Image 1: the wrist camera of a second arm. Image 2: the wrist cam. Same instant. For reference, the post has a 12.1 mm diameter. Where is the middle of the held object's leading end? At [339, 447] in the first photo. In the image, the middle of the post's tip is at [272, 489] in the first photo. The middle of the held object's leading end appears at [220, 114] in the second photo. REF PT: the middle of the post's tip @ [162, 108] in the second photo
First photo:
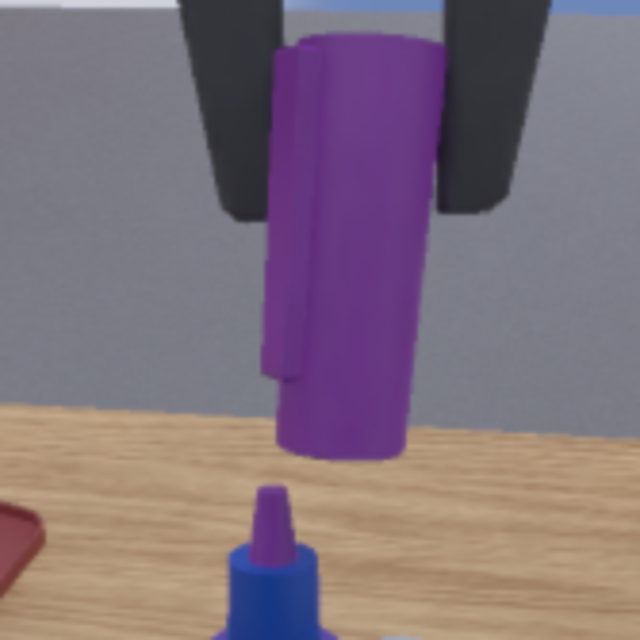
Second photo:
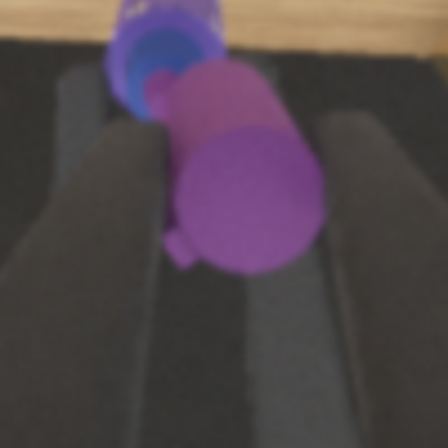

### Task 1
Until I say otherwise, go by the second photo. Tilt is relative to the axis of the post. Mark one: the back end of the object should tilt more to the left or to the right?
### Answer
left
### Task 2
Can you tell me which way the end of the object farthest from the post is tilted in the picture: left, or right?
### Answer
Right
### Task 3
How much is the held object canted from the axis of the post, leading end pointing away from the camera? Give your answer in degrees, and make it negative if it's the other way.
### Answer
+6
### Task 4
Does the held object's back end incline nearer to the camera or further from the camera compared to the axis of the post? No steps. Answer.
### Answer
nearer
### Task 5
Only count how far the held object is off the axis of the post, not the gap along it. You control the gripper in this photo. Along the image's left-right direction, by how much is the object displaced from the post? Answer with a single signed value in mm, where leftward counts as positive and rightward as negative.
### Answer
-8 mm
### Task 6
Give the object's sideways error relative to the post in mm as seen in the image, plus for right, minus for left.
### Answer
+8 mm
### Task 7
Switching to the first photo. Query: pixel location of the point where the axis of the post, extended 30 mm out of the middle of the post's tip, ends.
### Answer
[269, 206]
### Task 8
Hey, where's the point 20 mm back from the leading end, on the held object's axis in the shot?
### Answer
[354, 258]
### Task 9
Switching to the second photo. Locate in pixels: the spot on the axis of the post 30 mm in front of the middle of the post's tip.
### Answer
[154, 190]
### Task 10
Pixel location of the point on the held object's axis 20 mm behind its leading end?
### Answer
[233, 151]
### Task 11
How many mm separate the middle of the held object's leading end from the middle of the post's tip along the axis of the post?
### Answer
5 mm
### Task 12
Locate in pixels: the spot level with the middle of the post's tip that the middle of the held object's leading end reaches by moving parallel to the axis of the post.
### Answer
[219, 103]
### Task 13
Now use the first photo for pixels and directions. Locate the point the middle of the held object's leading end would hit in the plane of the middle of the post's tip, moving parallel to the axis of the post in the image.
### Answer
[338, 488]
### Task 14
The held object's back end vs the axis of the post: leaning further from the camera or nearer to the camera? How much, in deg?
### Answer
5° further
